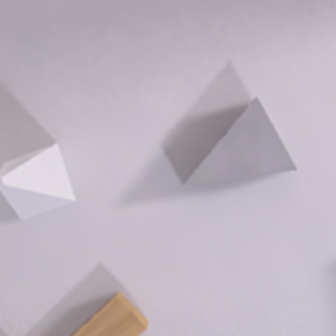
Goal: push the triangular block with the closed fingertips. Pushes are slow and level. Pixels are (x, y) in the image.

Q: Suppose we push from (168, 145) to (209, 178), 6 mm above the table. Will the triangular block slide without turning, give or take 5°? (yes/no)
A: no
